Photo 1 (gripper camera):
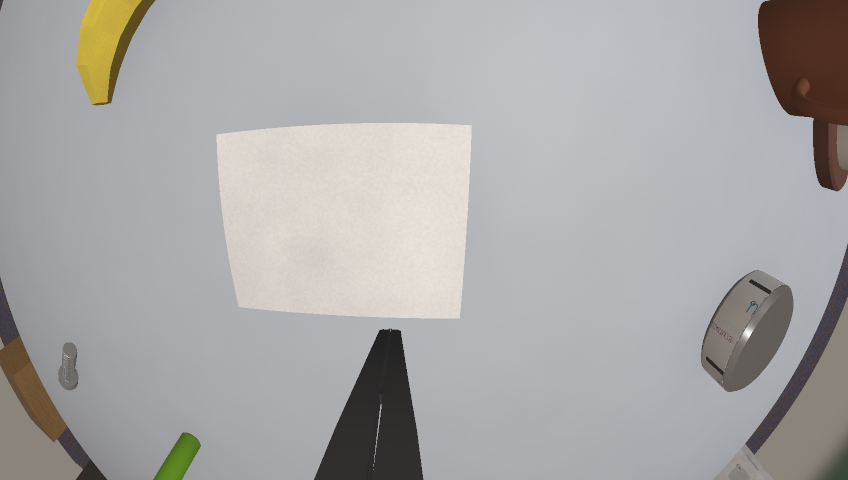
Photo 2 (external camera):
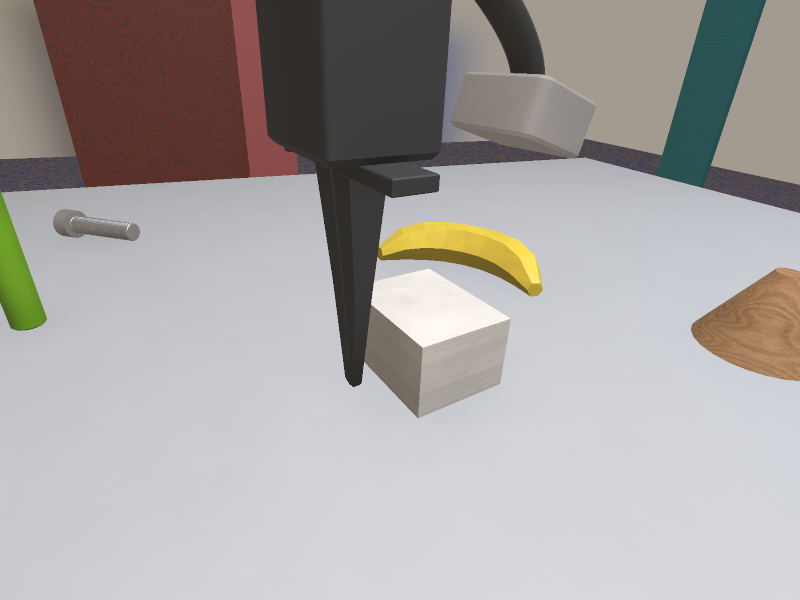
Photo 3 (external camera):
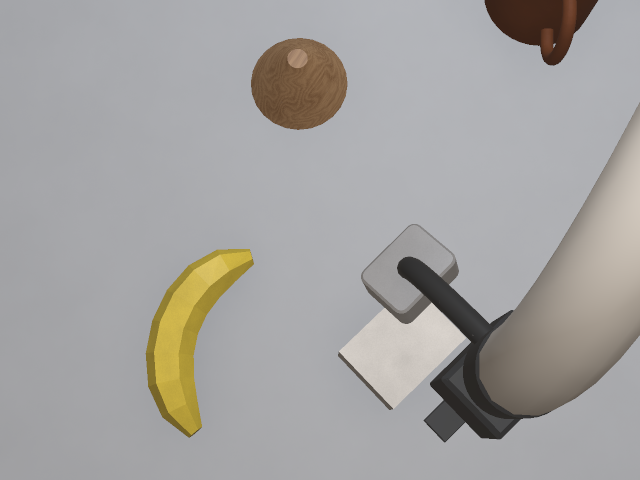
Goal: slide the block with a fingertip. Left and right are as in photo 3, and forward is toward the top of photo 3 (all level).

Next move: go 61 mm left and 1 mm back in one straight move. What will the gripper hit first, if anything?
The block
